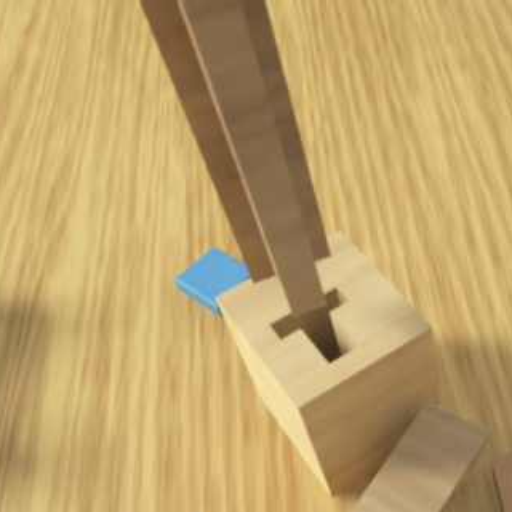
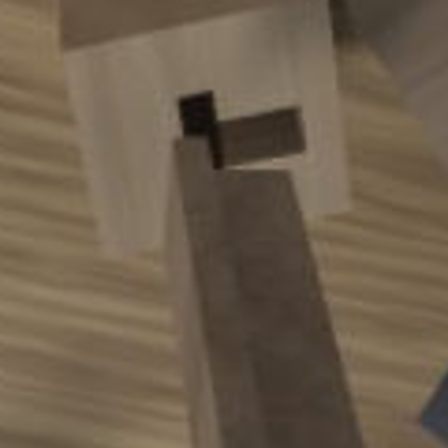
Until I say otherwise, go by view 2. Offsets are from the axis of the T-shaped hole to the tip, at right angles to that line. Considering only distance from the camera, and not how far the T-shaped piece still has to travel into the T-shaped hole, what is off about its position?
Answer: It is too far from the camera
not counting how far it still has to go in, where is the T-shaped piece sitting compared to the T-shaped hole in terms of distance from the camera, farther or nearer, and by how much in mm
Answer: farther, 1.0 mm
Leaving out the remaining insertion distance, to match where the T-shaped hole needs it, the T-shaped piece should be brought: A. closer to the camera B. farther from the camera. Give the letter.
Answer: A
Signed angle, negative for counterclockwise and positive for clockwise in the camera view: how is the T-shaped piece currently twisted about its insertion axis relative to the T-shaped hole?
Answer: 13°
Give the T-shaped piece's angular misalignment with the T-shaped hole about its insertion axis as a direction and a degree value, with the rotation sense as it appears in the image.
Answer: clockwise 13 deg
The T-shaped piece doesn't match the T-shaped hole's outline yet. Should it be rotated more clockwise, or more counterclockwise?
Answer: It should be rotated more counterclockwise.
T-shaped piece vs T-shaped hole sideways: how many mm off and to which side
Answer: 3.8 mm, left
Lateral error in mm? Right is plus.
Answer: -3.8 mm
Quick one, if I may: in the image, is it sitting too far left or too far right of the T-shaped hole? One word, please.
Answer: left
